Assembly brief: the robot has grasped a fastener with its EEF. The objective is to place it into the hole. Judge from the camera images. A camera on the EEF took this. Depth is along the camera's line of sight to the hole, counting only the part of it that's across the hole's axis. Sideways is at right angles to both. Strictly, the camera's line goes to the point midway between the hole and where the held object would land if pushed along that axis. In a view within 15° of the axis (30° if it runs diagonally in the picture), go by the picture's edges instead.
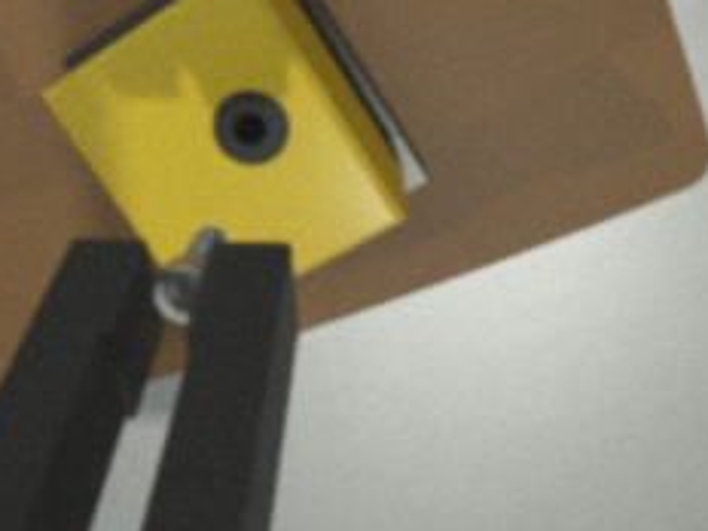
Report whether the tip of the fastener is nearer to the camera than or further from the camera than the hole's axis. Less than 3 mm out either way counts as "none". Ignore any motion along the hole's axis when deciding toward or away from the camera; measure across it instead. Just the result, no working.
Further
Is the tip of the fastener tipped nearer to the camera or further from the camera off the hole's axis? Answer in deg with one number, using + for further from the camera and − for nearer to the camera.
3
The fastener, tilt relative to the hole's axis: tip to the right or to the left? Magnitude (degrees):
2 degrees right
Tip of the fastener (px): [212, 241]
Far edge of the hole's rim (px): [242, 144]
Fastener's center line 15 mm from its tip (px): [192, 277]
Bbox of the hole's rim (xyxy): [232, 112, 267, 146]
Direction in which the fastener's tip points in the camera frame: [0.08, -0.26, 0.96]
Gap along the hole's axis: 36 mm
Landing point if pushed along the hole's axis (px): [246, 168]
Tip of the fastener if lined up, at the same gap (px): [215, 195]
